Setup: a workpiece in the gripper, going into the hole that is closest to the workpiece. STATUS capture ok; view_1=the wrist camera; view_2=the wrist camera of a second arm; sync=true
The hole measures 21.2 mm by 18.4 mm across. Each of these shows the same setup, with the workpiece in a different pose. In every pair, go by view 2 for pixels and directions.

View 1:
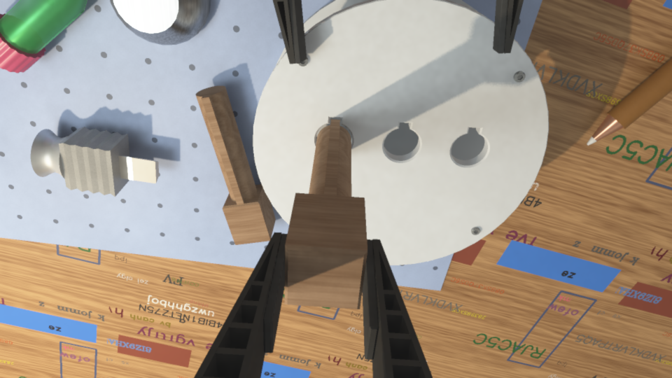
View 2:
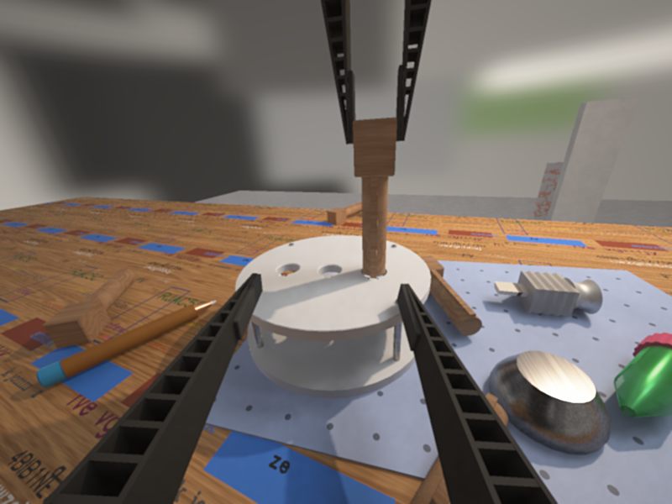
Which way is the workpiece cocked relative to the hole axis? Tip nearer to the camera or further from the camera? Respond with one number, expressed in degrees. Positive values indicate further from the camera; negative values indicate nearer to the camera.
0

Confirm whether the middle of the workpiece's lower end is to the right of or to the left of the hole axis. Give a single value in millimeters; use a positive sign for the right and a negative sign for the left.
0

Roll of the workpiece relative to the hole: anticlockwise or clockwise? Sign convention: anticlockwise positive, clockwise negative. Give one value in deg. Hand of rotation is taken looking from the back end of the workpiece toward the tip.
0

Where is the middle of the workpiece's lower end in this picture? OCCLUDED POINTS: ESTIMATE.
[373, 271]

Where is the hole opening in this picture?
[373, 271]

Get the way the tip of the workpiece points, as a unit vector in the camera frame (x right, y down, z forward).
[0.05, 0.92, 0.40]

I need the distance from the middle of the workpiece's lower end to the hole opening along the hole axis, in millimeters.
0

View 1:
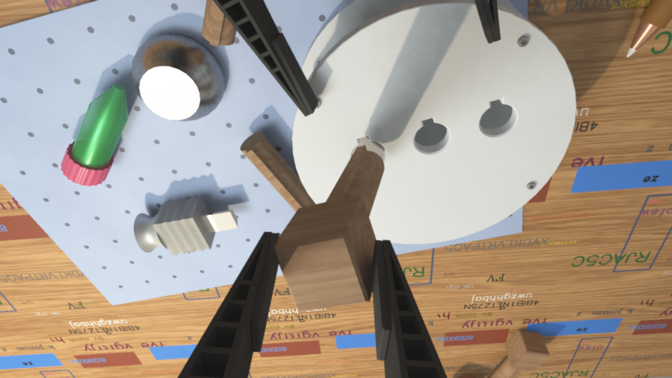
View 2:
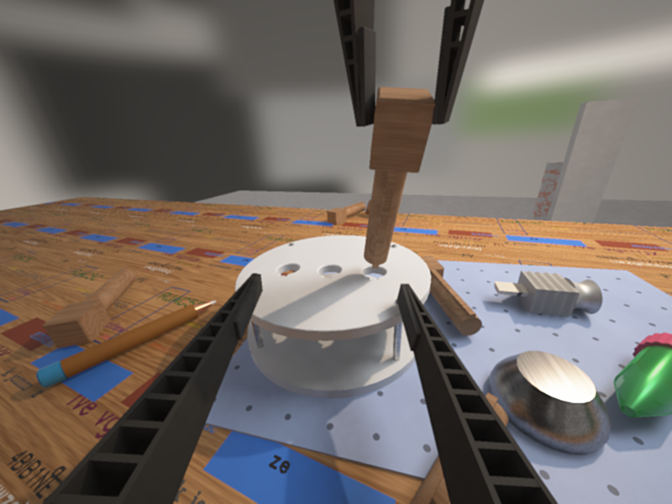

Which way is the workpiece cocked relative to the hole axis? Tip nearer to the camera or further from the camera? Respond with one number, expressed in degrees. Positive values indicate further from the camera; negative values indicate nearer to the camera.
+20

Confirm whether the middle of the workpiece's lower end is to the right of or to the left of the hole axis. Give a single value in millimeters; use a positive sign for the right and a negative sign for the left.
+1

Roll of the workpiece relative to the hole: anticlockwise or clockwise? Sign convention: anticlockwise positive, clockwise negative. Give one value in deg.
+2

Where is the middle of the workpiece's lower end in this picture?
[375, 256]

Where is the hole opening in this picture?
[373, 271]

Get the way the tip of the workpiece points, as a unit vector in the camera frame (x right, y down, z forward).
[-0.02, 0.72, 0.69]

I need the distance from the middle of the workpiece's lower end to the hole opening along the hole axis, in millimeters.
14

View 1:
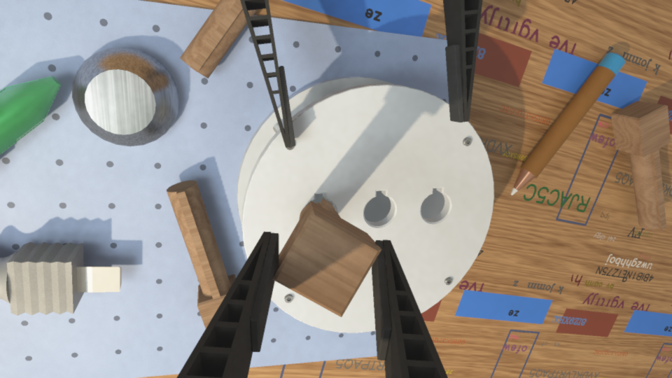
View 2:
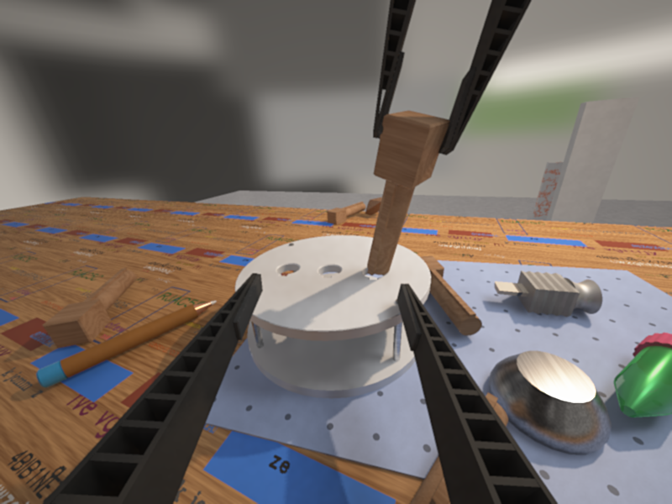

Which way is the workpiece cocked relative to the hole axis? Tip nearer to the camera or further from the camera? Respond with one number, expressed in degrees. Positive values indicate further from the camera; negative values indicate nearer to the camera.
+15

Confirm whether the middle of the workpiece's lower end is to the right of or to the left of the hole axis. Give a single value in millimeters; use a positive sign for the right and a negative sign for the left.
+3

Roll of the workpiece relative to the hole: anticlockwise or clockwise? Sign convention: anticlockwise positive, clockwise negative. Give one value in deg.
-31

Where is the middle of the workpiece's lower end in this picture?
[378, 267]

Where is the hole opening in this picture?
[373, 271]

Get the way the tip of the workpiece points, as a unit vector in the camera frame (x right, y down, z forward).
[-0.09, 0.77, 0.64]

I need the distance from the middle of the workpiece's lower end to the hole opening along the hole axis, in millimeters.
3
